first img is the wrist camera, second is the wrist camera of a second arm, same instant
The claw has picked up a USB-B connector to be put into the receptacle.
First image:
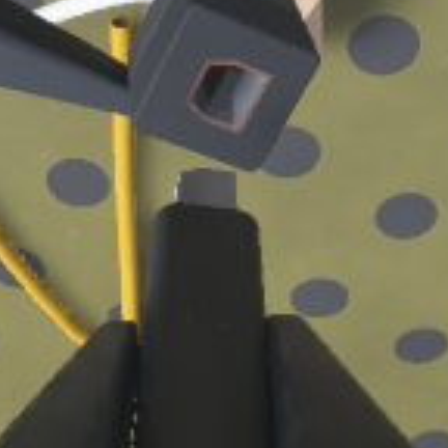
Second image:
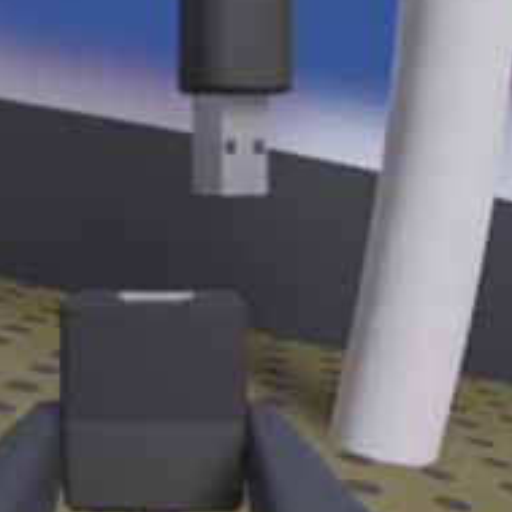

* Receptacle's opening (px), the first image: (226,93)
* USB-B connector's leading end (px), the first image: (203,193)
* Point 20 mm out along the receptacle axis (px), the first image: (244,169)
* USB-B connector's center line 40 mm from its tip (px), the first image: (202,399)
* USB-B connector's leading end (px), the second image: (233,194)
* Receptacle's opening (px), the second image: (155,296)
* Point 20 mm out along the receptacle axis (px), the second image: (155,129)
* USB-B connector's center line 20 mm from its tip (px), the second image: (233,26)
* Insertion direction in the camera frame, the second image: [0.00, 1.00, 0.06]
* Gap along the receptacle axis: 12 mm
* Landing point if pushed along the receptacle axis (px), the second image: (233,296)
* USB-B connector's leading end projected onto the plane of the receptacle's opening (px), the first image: (195,146)
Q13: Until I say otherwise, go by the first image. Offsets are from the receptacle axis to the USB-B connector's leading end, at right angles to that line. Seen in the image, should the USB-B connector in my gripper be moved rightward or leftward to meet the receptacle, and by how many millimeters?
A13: Rightward, 6 mm
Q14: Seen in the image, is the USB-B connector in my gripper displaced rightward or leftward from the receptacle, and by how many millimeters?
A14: Leftward, 6 mm
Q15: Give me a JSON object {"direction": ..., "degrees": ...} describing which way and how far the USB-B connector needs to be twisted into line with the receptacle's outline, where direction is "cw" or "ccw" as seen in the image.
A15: {"direction": "cw", "degrees": 18}
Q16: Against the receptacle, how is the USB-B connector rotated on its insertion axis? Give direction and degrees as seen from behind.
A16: Anticlockwise 18°
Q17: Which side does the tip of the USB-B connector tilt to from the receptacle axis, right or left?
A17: Right
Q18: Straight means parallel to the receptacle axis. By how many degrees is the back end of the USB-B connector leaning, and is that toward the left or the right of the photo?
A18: 5°, toward the left.
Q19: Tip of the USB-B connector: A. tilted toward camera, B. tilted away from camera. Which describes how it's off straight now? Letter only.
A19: B
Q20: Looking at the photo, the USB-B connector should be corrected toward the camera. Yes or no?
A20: Yes
